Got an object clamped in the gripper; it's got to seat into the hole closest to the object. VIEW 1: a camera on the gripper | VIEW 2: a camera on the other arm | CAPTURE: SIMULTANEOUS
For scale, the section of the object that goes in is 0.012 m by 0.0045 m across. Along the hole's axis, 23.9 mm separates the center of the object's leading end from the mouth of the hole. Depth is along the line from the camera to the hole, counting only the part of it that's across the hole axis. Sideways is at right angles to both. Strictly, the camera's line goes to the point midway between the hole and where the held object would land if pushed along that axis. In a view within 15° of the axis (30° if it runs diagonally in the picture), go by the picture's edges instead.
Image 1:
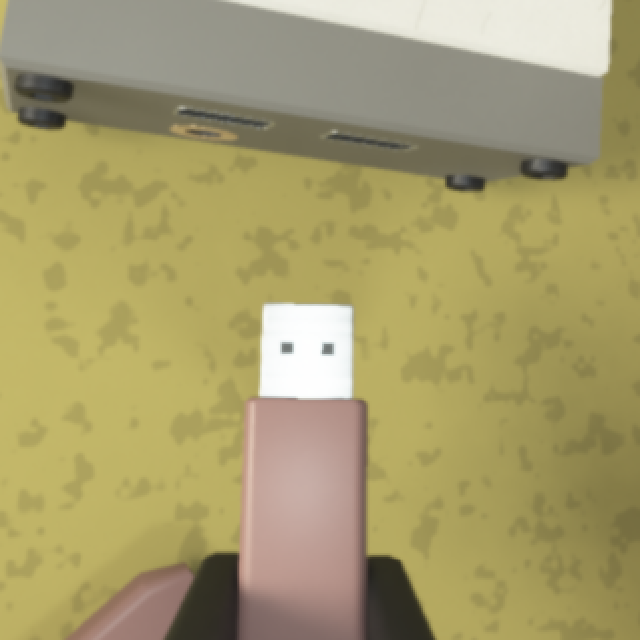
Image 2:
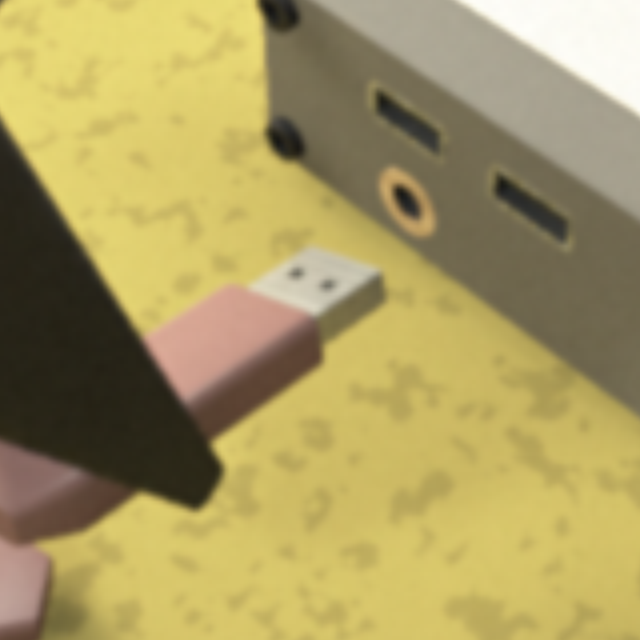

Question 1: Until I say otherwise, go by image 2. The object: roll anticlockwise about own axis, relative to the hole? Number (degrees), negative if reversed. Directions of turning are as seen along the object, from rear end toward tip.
18
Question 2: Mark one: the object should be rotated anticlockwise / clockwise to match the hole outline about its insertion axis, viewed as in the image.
clockwise
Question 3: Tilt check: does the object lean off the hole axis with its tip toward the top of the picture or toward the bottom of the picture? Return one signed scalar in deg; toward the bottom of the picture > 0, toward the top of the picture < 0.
1
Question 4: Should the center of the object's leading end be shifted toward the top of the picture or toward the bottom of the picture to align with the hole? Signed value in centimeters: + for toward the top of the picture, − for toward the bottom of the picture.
-0.65
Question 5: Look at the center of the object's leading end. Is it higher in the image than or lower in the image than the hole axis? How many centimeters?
Higher, 0.65 cm
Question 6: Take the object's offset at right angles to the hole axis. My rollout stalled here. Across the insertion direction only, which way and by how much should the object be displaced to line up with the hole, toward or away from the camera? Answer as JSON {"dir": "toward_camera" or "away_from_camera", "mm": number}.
{"dir": "toward_camera", "mm": 2.9}
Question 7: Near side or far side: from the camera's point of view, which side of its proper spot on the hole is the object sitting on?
Far side
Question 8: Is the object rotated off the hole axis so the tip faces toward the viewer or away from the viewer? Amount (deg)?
Away, 7 degrees
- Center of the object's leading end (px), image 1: (308, 305)
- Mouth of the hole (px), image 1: (369, 141)
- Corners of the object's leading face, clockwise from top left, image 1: (263, 303), (353, 305), (351, 307), (265, 305)
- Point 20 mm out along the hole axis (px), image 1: (356, 281)
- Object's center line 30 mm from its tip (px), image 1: (303, 547)
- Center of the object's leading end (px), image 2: (349, 273)
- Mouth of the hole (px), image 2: (530, 207)
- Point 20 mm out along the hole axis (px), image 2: (415, 293)
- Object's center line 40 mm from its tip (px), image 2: (82, 452)
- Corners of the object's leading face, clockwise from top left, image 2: (311, 244), (383, 269), (389, 302), (317, 276)
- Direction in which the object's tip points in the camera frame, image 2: [0.65, -0.38, 0.66]
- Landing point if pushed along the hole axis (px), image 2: (489, 172)
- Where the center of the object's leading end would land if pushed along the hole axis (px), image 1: (326, 133)
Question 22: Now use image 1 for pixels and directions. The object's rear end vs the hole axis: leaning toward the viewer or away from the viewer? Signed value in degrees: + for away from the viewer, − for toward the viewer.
-5
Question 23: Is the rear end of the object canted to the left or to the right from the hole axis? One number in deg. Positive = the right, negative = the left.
5
